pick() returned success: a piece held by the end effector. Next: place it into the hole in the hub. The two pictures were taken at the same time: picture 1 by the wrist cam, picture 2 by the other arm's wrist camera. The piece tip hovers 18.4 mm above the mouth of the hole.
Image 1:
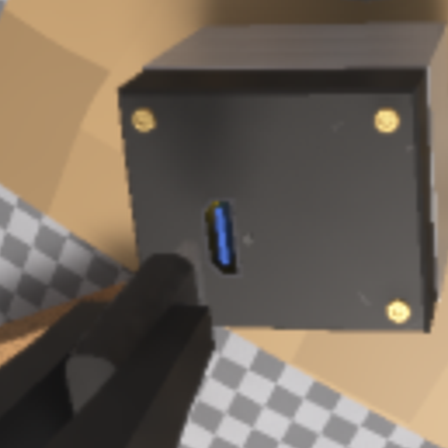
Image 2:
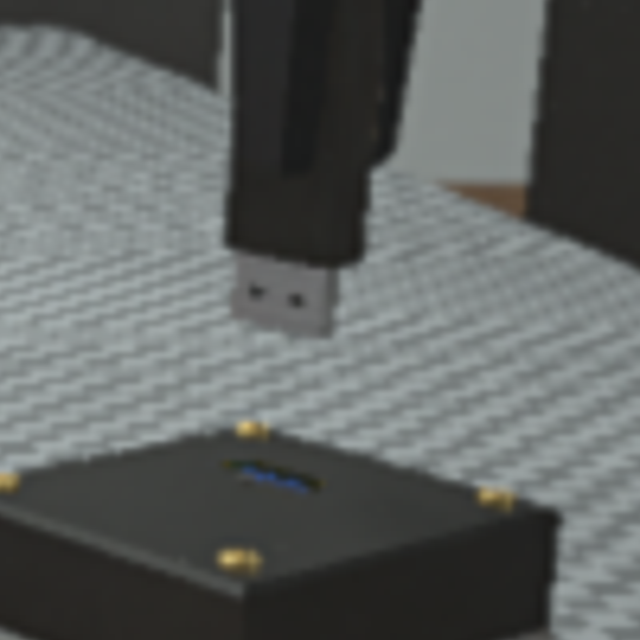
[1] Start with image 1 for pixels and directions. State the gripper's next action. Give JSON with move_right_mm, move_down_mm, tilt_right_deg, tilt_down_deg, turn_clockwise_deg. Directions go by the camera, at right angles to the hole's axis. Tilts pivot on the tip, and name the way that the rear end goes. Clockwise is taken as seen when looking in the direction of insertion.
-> {"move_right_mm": 0.0, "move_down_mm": 0.0, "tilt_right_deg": 0, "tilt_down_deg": 0, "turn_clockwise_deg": 0}
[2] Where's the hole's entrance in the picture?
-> (220, 237)
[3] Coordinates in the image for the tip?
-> (191, 278)
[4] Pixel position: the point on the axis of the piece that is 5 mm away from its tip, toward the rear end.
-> (182, 291)
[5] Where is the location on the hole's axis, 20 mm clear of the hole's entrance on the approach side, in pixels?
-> (188, 282)
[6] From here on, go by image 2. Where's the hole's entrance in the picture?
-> (274, 473)
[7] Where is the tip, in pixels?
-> (286, 328)
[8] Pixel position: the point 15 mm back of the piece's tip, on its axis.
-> (296, 206)
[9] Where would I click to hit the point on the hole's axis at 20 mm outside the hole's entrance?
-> (287, 315)
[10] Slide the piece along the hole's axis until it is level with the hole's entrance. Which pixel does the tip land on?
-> (274, 473)
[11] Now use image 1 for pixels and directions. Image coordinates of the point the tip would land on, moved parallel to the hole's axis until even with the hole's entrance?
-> (220, 237)
